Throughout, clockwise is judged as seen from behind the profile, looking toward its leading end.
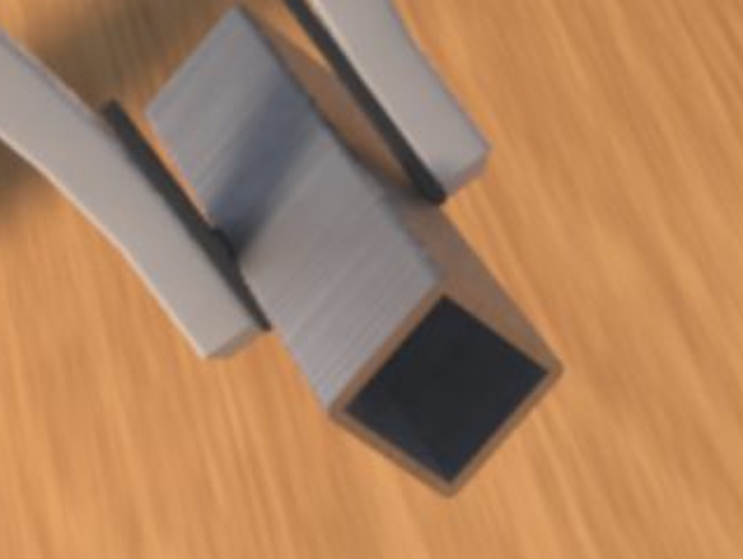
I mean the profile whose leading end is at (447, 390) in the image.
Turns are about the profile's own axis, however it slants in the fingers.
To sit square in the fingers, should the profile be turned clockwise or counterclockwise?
counterclockwise

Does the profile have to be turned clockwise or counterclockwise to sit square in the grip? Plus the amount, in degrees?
counterclockwise, 15°
